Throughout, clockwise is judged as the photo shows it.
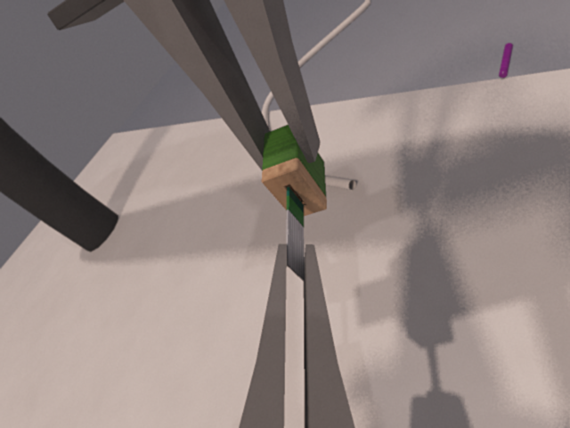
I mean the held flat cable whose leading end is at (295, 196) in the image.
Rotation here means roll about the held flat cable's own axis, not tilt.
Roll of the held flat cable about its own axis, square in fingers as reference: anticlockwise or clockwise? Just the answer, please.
Anticlockwise
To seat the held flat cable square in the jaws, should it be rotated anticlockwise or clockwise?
Clockwise
